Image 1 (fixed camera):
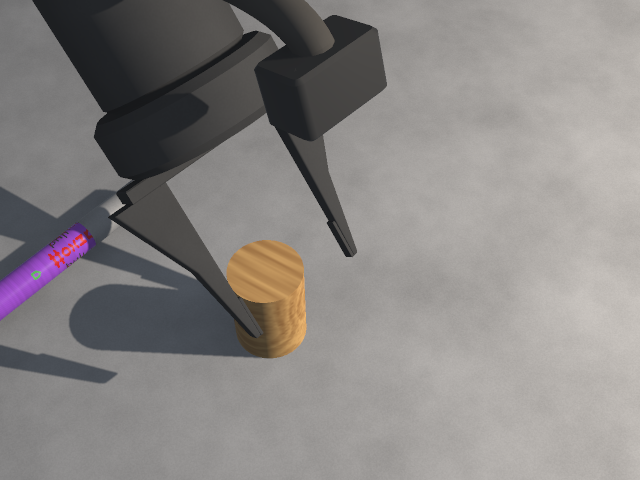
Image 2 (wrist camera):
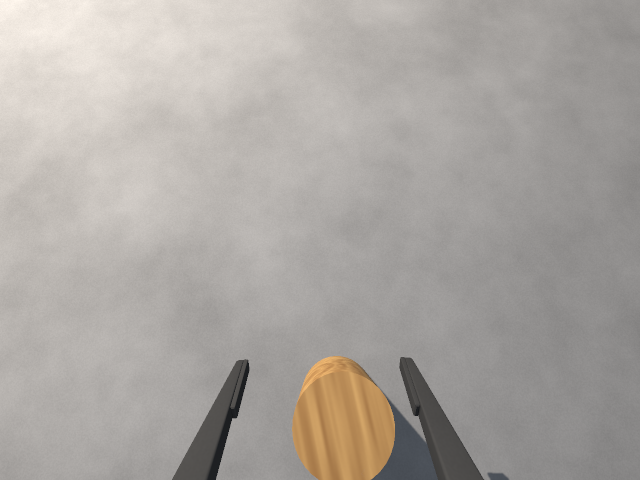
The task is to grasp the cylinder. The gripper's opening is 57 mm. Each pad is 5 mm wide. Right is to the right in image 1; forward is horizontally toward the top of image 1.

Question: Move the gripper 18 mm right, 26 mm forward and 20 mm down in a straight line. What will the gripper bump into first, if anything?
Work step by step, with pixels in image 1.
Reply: Path of the gripper's tip: (306, 293) to (343, 272)
Height above the table: 44 mm to 24 mm
After 9 mm, a finger hits the cylinder at (252, 300).
Answer: The cylinder
